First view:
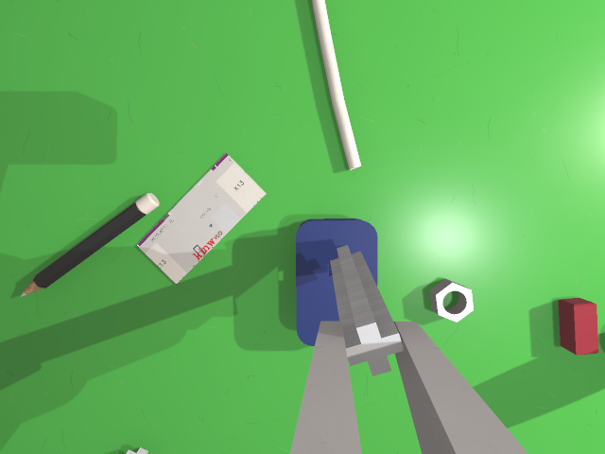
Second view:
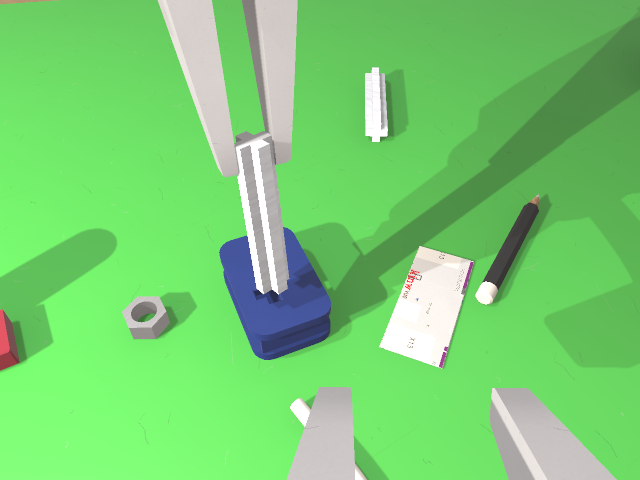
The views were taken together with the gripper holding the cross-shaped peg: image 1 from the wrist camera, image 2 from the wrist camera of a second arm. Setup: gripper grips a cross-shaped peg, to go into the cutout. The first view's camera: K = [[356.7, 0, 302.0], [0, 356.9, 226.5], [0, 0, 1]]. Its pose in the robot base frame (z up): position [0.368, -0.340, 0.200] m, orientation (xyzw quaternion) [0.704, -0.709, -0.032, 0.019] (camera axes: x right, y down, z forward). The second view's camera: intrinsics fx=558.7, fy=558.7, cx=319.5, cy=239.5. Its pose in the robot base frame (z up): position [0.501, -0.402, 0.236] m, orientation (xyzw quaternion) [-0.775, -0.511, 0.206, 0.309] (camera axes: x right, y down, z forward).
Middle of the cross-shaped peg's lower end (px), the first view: [347, 261]
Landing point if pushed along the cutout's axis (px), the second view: [274, 298]
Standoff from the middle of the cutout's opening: 12 mm
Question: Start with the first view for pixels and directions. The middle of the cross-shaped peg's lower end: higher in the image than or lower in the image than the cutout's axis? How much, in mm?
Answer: 6 mm higher
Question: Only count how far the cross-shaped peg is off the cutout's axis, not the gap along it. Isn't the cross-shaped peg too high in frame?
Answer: Yes
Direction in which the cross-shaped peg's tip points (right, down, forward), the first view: [0.03, -0.22, 0.97]
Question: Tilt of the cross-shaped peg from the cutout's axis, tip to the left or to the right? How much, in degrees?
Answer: 0.4° right
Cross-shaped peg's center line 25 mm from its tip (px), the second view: [267, 241]
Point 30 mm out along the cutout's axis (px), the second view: [266, 248]
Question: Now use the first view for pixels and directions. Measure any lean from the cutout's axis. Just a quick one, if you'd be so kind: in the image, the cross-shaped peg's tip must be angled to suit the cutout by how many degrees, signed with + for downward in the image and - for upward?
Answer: +8.7°
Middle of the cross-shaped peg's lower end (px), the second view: [273, 283]
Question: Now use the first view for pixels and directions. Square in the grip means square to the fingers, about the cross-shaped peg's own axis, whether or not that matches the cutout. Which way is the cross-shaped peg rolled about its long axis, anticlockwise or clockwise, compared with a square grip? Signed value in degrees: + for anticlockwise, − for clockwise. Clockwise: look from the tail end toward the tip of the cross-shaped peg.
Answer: +18.2
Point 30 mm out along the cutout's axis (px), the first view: [351, 282]
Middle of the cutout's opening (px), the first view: [344, 269]
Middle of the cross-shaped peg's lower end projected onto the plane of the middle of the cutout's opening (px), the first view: [344, 257]
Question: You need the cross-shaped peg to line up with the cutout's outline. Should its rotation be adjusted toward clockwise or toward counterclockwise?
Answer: It should be adjusted toward clockwise.
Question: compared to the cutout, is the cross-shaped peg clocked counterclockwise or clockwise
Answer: counterclockwise
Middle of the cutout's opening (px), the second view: [270, 289]
